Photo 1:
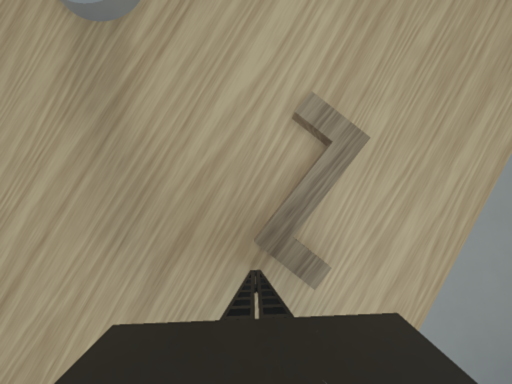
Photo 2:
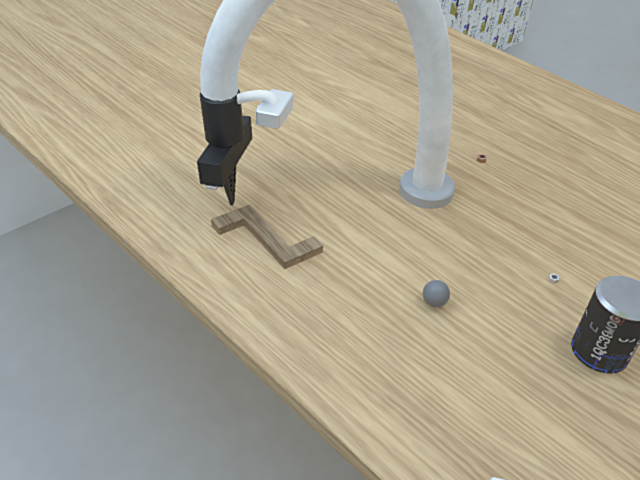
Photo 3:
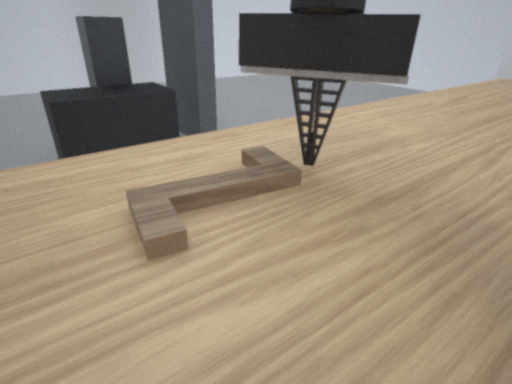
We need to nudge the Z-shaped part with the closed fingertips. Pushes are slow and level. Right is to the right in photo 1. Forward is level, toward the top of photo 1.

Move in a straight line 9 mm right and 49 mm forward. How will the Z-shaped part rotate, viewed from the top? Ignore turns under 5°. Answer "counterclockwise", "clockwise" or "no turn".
clockwise

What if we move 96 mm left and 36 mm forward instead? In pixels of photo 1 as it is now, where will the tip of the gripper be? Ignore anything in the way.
[148, 231]

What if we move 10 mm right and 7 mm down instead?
[266, 268]

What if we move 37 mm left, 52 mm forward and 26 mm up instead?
[208, 217]
